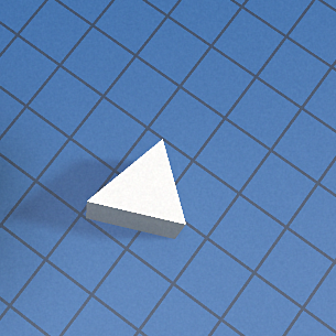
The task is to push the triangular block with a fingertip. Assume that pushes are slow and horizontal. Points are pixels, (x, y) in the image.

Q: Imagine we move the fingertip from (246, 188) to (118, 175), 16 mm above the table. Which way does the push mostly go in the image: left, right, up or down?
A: left

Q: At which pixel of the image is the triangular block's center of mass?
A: (141, 197)

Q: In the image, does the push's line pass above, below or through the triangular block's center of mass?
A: Above it

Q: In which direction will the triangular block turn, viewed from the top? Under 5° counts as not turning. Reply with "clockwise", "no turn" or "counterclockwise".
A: counterclockwise
